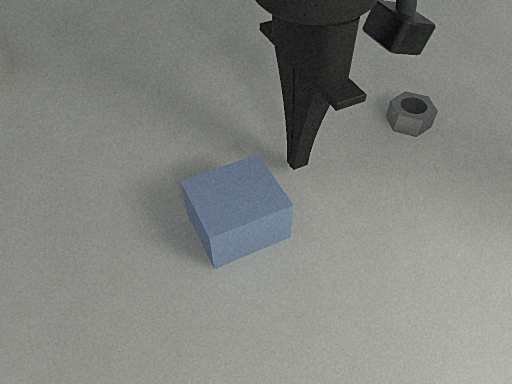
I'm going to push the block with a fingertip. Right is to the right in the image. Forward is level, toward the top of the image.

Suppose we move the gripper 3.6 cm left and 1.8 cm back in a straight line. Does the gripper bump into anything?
Yes.
